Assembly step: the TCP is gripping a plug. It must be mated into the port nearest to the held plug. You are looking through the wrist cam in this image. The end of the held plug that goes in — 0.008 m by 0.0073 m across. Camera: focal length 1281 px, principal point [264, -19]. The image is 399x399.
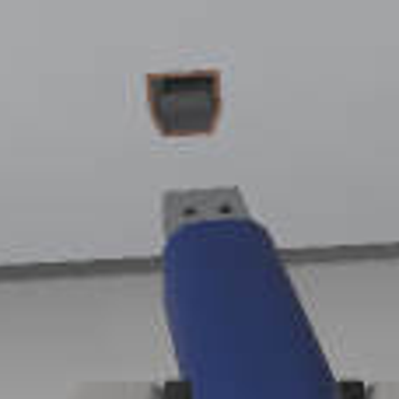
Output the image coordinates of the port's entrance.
[184, 103]

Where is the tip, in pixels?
[200, 220]

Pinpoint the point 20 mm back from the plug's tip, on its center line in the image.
[231, 313]

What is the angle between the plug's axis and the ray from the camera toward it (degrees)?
26.2

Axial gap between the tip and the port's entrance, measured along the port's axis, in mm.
36.2 mm

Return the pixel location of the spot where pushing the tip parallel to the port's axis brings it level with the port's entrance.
[213, 100]

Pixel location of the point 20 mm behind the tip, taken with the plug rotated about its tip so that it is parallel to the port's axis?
[189, 317]

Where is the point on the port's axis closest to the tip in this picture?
[164, 224]

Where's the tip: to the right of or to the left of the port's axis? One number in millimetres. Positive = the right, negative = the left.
+3.7

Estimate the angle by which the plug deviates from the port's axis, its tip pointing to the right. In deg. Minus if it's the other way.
-10.7

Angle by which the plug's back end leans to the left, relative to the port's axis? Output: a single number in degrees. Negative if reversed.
-10.7

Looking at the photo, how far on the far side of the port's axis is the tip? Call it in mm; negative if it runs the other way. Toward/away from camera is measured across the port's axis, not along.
-1.1

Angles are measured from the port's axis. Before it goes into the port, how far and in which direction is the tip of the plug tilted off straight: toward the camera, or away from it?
2.2° away from the camera
